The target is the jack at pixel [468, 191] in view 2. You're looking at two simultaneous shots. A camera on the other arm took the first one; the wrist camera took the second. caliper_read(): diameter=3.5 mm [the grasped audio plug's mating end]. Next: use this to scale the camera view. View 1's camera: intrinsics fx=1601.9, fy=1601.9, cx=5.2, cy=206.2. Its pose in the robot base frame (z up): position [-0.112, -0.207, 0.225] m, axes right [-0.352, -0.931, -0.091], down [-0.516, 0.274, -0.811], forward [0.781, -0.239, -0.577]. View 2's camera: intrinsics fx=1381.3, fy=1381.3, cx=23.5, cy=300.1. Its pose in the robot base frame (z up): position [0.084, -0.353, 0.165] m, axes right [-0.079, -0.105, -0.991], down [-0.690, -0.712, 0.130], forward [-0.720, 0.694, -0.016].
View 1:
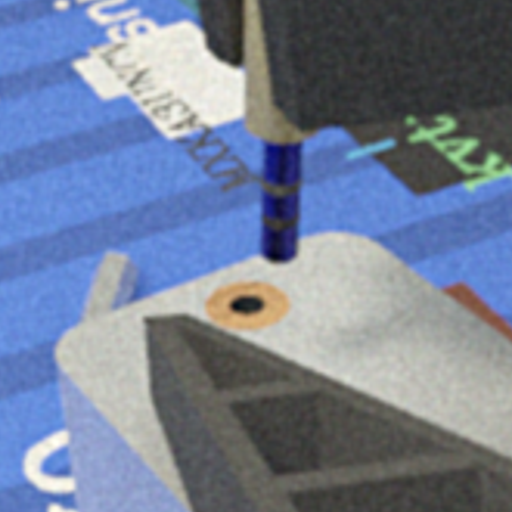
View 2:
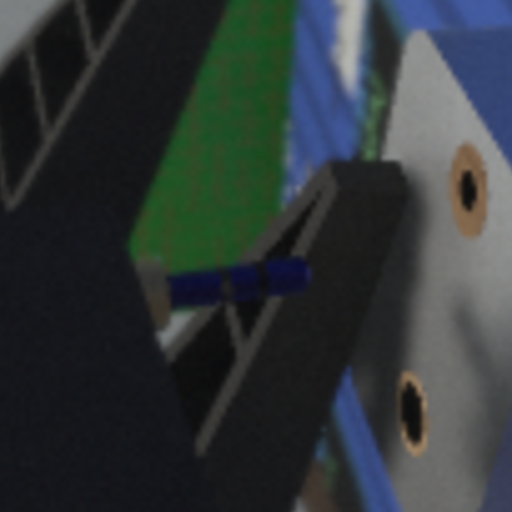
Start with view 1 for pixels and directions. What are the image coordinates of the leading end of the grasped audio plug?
(278, 257)

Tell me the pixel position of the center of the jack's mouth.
(247, 305)

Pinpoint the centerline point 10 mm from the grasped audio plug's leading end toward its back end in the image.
(282, 162)

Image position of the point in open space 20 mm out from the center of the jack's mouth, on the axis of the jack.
(237, 131)

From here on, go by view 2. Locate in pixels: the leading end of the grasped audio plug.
(307, 273)

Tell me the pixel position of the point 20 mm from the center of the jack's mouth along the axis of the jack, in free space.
(246, 206)

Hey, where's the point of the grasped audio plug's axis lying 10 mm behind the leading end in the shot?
(203, 287)

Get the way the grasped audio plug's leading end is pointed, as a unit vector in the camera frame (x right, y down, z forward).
[0.99, -0.14, 0.08]

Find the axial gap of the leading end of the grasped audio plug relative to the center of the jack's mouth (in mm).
13

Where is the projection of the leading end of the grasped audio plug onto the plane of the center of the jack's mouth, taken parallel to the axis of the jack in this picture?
(436, 264)

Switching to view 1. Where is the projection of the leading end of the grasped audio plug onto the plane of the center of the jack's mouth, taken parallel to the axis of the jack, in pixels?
(283, 368)

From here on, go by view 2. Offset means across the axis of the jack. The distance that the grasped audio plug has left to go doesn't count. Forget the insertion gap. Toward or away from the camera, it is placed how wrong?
Too far away from the camera

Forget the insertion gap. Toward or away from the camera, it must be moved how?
Toward the camera

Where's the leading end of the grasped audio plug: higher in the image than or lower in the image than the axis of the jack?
Lower

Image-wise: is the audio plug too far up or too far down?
Too far down

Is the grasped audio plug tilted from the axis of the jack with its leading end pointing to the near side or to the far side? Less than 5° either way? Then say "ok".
ok

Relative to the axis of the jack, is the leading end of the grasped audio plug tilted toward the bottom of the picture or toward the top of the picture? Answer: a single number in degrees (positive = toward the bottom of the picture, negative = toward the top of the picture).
-4
